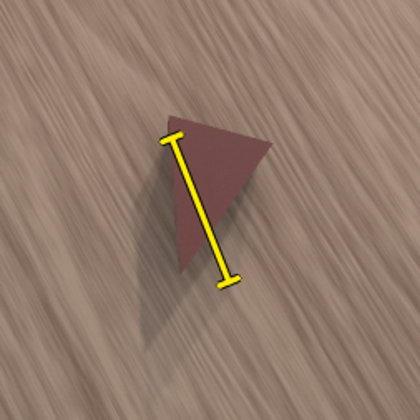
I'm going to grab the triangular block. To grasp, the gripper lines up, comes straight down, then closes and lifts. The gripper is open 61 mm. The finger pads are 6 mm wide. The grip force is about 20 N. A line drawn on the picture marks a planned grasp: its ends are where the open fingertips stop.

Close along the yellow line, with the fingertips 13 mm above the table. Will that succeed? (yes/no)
no
